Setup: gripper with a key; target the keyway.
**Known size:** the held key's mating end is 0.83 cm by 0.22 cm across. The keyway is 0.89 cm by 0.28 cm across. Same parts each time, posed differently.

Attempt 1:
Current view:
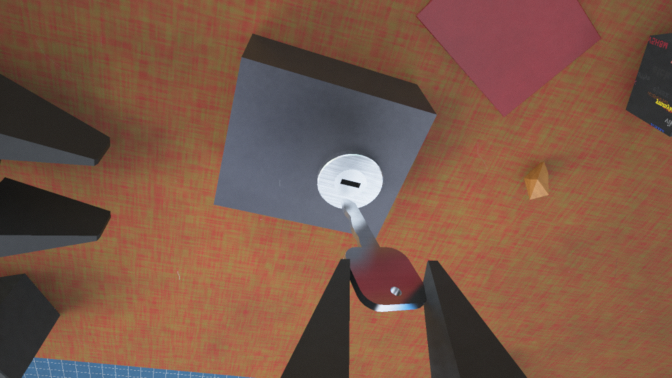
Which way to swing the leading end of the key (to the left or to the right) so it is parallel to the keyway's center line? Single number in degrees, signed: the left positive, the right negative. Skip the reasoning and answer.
-14
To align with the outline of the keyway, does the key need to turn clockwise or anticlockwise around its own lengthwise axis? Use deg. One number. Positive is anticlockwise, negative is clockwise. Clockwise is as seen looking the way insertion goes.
0
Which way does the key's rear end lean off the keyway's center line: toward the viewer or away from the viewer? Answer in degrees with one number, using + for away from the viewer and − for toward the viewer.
6
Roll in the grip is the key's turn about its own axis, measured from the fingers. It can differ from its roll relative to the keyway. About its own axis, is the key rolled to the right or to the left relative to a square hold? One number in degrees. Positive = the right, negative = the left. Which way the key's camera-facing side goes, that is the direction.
20
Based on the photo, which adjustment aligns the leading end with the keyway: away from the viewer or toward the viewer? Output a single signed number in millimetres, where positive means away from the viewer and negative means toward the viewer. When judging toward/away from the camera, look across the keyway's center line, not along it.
-6.3
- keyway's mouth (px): (350, 183)

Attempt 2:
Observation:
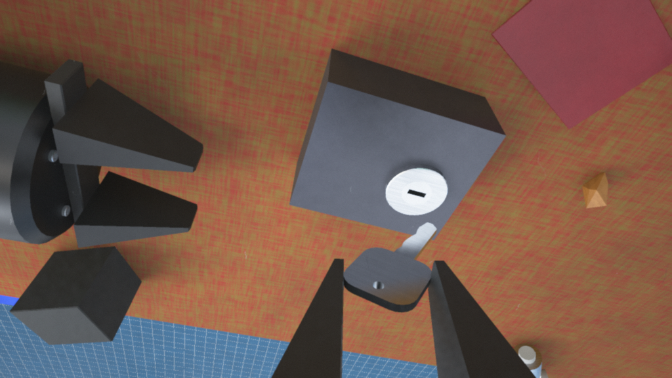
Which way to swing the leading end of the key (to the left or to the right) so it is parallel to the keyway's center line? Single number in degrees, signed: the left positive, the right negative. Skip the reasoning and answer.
24
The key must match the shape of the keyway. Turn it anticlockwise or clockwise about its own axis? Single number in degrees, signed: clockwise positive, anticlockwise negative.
18
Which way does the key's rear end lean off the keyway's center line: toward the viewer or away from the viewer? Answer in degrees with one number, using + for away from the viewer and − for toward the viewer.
-24
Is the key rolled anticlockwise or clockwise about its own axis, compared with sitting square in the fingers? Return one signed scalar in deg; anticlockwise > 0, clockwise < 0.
-4
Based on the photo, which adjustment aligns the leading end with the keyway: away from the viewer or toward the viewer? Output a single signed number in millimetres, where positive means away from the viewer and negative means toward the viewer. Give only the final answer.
-4.9
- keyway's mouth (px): (416, 193)

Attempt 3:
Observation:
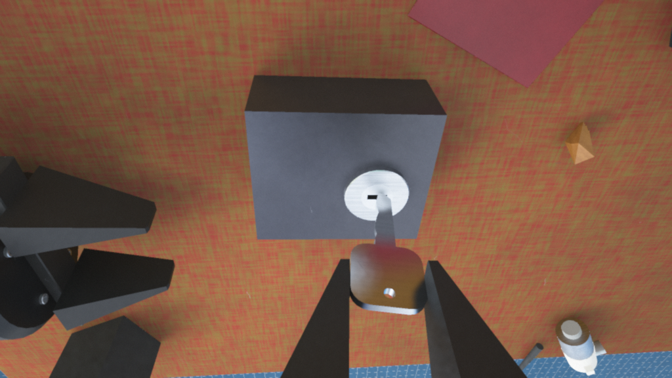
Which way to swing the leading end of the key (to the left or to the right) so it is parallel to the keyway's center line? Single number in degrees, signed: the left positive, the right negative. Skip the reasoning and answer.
5
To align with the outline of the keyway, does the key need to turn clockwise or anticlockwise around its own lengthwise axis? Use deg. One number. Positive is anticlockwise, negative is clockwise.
5
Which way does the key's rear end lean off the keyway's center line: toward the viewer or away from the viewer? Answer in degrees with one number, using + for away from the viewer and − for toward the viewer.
1
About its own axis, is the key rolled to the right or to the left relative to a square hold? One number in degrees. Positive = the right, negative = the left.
9
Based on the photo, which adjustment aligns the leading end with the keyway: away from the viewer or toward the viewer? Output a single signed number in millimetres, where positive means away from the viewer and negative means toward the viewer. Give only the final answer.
1.2
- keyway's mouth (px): (377, 197)

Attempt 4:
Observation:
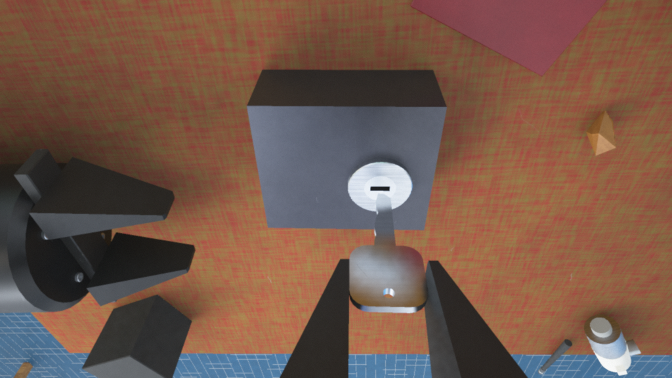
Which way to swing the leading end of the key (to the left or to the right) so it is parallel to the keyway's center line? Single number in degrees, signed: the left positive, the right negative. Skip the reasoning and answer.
0
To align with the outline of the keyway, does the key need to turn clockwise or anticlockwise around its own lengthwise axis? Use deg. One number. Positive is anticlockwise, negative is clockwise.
0
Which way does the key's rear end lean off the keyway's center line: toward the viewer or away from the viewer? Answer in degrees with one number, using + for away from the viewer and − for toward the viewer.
0
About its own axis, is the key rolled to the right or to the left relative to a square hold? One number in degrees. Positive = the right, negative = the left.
0
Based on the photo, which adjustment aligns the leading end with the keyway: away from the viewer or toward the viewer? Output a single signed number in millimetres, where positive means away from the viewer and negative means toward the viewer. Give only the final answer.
0.0
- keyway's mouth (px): (380, 188)

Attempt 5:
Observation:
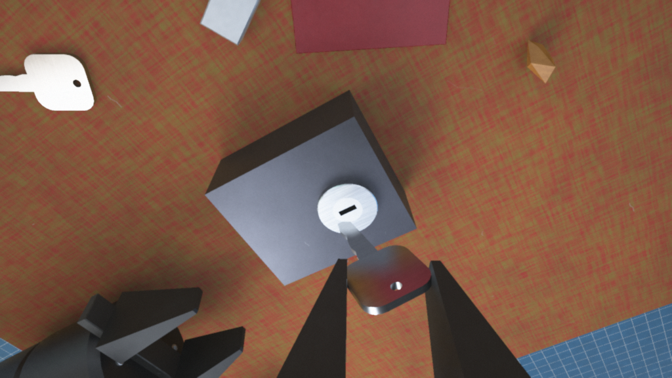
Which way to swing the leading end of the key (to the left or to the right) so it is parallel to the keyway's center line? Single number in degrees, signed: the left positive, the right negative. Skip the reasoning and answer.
-20
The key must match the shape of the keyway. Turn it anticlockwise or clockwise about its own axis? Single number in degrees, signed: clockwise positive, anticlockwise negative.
-15
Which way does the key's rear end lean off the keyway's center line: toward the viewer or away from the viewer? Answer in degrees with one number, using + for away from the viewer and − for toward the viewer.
-9
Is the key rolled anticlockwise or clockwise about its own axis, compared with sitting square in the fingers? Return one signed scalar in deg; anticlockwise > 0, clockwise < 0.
16
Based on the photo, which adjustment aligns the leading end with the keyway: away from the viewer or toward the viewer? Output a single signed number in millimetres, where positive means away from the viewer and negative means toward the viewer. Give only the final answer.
0.3
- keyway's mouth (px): (347, 210)

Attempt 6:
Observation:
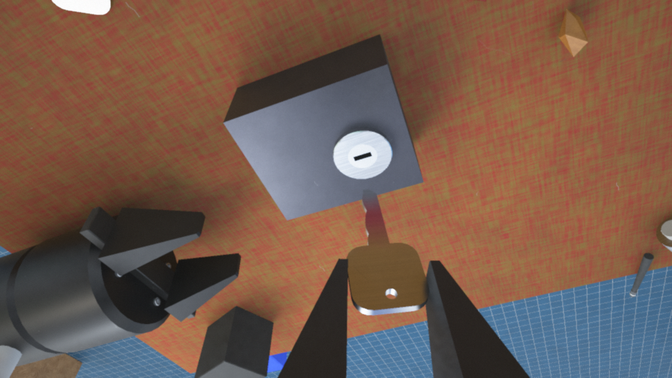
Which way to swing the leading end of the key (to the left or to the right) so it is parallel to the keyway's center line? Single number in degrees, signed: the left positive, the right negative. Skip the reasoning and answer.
-6
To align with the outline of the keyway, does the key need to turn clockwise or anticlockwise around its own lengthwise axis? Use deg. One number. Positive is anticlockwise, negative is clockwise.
20
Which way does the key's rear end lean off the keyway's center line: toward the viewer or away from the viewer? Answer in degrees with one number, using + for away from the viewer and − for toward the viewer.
3
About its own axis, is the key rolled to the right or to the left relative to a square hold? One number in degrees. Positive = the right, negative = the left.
0
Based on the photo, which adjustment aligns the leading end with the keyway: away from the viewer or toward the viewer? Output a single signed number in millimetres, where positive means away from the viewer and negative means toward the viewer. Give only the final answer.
0.1
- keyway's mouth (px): (362, 156)

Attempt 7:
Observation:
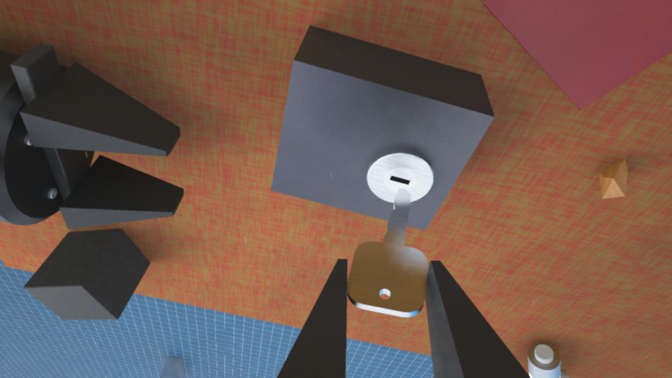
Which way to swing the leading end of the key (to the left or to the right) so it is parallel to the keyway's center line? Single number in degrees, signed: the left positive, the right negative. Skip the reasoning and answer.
7
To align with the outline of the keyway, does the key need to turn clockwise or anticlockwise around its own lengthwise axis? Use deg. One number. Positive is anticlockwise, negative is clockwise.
-15
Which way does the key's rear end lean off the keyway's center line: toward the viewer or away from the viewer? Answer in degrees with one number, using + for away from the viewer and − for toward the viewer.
2
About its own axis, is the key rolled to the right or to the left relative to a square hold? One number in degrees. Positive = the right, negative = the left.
-1
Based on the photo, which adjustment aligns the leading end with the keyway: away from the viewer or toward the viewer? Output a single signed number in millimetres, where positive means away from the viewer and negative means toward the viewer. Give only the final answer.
-1.9
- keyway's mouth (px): (400, 180)

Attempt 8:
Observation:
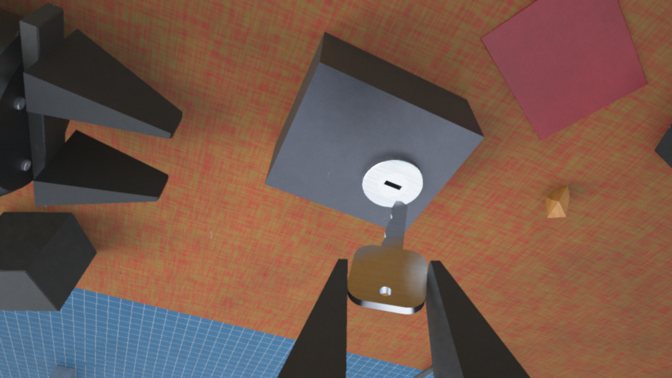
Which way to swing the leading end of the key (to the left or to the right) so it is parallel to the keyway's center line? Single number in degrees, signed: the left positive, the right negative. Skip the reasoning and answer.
9
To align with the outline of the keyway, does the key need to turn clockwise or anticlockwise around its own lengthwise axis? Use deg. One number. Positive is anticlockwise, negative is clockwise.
-25
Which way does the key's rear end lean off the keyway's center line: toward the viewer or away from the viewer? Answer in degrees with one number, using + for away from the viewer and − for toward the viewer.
-6
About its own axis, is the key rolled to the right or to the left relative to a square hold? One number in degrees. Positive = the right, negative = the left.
0
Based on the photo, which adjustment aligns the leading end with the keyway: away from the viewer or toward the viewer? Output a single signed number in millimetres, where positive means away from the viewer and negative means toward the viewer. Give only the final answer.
2.0
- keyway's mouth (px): (392, 185)
